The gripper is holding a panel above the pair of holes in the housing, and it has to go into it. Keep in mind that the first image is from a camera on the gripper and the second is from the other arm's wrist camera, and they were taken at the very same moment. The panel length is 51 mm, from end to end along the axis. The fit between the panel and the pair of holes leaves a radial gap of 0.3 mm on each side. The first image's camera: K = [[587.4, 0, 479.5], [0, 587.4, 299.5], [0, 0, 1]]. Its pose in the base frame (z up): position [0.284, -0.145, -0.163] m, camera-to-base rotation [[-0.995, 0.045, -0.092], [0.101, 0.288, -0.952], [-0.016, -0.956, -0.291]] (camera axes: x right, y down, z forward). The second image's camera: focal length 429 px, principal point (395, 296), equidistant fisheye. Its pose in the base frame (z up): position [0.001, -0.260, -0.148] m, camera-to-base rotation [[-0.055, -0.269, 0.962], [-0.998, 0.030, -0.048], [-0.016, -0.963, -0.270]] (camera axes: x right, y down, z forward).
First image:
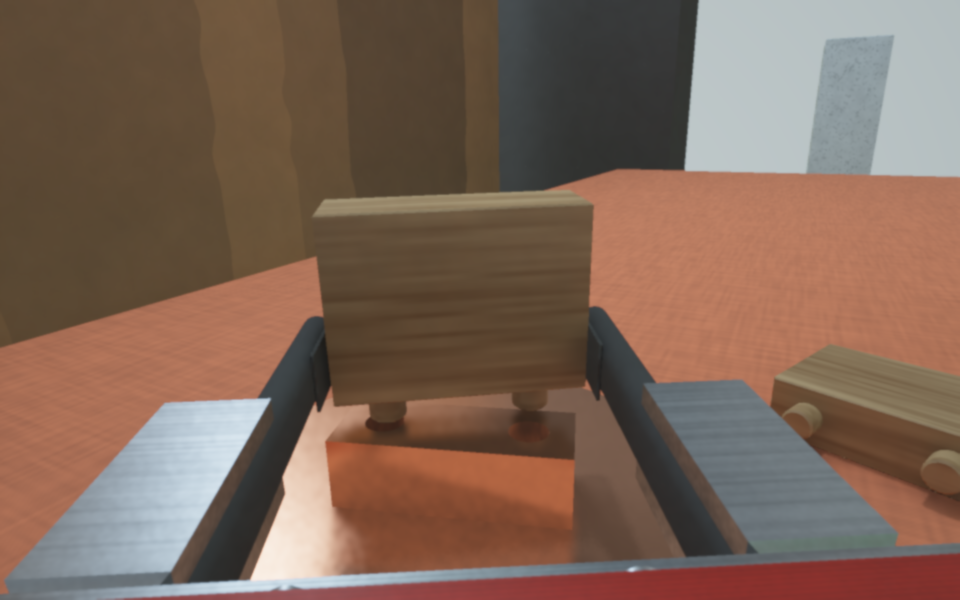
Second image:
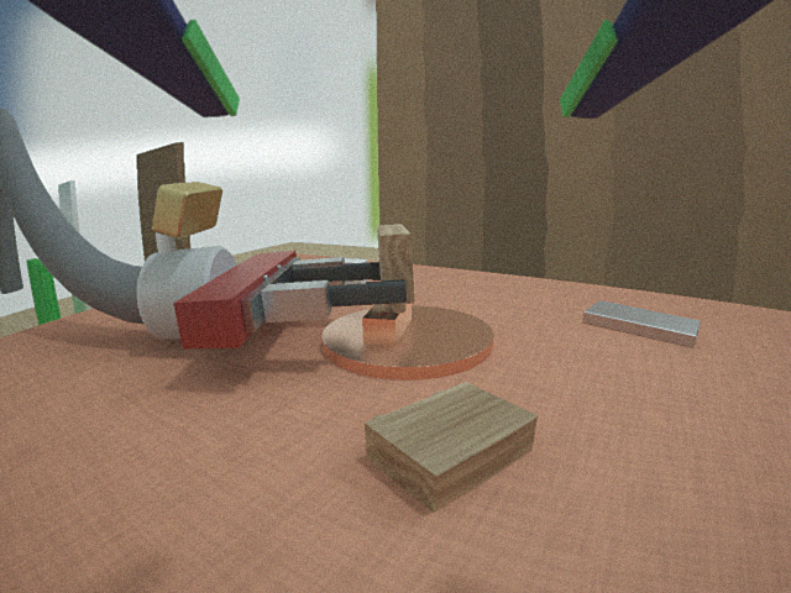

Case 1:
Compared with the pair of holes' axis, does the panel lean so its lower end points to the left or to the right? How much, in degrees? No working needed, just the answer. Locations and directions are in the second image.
Right, 3°
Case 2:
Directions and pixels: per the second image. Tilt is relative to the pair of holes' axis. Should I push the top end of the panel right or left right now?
Right
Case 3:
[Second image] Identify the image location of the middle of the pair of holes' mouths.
(388, 306)
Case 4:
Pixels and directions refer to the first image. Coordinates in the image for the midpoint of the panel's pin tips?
(460, 408)
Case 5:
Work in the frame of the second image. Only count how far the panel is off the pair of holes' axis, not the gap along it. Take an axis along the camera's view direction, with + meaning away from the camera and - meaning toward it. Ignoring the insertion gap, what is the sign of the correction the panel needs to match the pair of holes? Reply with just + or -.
+
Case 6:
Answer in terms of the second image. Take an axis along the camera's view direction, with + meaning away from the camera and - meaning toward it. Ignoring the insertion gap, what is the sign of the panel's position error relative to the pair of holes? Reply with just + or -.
-
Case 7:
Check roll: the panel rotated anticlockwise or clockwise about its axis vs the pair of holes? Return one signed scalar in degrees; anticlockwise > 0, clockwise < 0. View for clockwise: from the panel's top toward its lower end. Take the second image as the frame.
17
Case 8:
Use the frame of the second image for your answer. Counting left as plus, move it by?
5.6 mm
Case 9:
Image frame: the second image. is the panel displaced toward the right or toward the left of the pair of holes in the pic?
toward the right
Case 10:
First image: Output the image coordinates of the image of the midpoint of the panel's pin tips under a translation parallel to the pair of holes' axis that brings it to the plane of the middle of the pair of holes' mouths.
(460, 414)
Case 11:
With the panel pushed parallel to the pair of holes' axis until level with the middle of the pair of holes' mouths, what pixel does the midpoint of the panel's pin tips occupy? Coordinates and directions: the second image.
(397, 306)
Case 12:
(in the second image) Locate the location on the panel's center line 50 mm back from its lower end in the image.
(392, 230)
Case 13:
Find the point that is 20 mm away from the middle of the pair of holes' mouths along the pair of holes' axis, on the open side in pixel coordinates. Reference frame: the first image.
(452, 347)
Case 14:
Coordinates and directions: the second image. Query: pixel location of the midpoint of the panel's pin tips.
(397, 304)
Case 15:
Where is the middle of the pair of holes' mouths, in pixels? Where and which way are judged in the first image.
(455, 426)
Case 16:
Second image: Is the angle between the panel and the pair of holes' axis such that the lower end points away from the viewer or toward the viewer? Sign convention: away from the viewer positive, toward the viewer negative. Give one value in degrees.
0
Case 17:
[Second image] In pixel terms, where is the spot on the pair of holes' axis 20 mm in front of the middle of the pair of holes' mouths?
(388, 277)
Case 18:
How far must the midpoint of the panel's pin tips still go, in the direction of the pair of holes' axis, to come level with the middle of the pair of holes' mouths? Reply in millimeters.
1.7 mm
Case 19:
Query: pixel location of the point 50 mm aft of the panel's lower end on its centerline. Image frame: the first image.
(452, 204)
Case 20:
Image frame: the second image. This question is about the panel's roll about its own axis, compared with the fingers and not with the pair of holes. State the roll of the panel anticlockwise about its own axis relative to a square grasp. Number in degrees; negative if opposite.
4
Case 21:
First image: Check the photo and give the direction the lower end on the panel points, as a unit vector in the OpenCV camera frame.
[0.02, 0.94, 0.34]
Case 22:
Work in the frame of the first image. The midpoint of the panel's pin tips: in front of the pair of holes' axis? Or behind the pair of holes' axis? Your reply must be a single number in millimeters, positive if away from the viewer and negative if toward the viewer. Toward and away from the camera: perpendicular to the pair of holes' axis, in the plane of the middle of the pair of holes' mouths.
5.6
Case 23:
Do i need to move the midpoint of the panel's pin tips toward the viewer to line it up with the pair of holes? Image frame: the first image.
Yes
